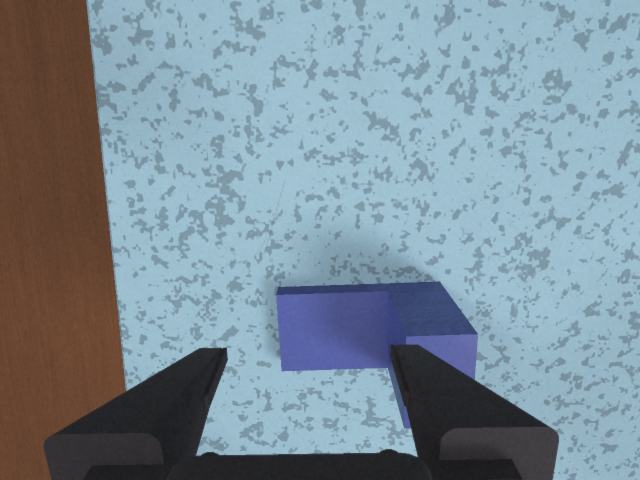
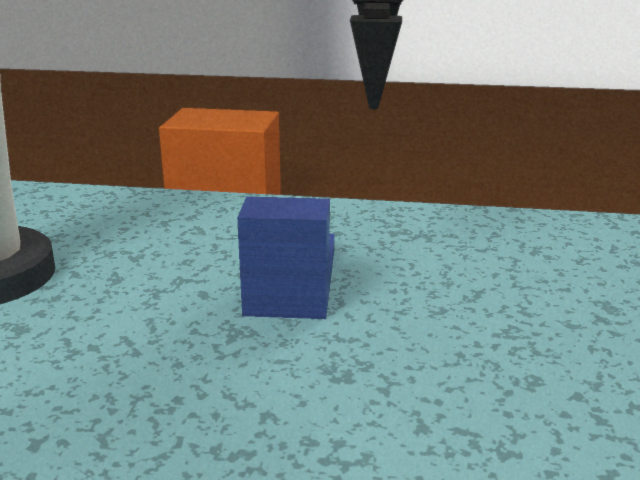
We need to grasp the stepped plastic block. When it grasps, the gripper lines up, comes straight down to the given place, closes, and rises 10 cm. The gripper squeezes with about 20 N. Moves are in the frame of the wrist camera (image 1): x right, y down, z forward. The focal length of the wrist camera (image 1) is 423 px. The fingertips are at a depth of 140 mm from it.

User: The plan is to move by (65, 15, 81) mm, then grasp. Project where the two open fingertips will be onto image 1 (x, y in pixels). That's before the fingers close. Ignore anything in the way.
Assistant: (385, 340) and (488, 338)

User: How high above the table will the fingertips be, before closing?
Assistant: 47 mm

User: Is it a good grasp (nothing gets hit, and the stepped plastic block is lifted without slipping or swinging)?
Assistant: Yes.

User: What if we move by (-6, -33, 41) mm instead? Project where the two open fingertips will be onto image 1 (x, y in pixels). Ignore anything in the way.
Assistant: (235, 250) and (361, 248)

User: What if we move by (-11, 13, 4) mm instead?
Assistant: (196, 387) and (354, 384)

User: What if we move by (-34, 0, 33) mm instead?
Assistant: (162, 331) and (293, 329)

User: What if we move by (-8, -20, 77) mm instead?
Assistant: (244, 275) and (349, 273)

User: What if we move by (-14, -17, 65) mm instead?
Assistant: (228, 282) and (339, 280)

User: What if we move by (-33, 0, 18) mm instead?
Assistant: (149, 340) and (293, 338)

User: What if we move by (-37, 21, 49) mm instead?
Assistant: (169, 369) and (289, 367)
